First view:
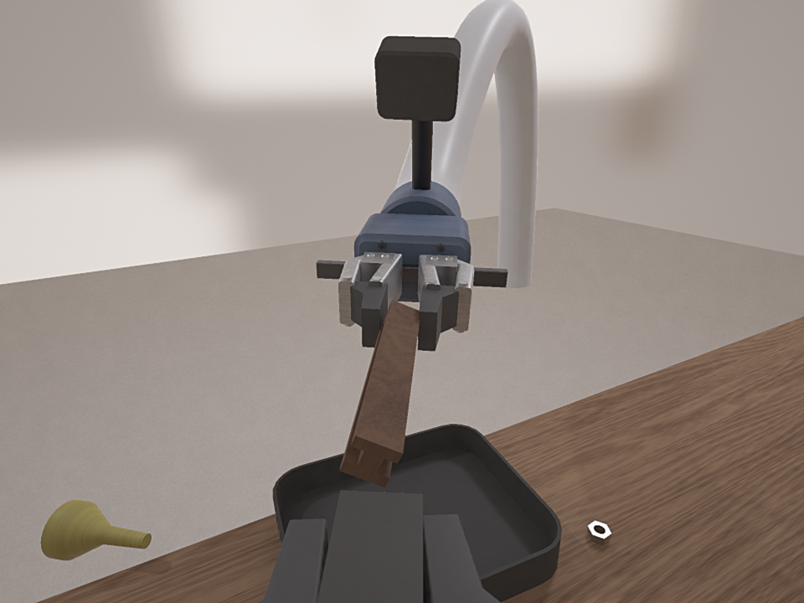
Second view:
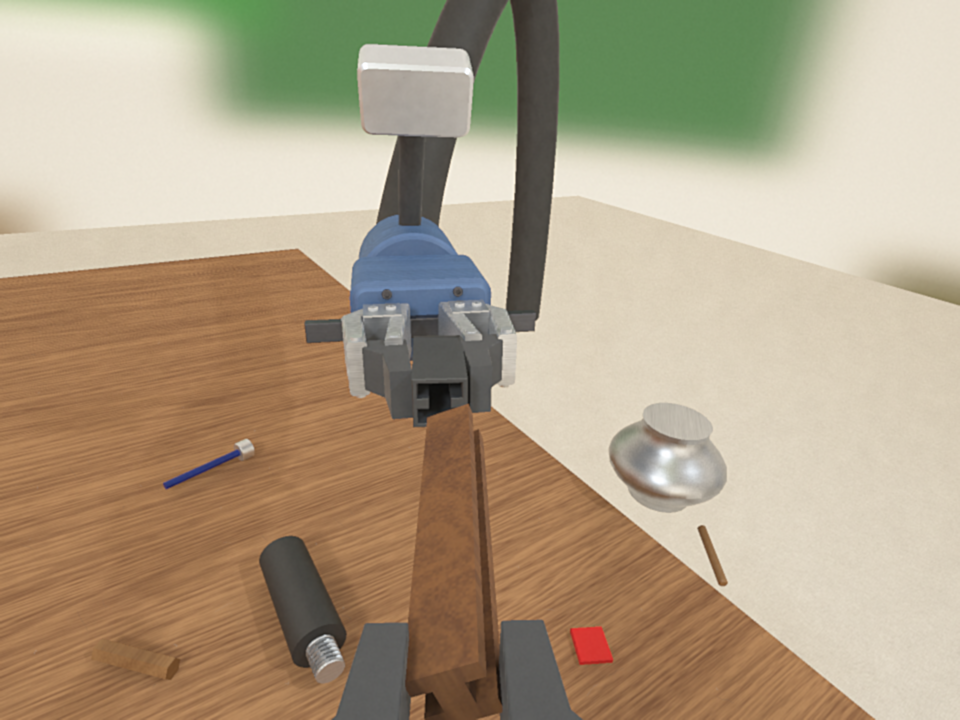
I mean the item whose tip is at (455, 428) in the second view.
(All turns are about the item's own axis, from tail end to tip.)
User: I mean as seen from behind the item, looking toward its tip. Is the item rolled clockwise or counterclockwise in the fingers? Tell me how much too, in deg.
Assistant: counterclockwise, 21°
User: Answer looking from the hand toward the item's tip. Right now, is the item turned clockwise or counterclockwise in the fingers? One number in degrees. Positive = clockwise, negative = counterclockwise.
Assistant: -21
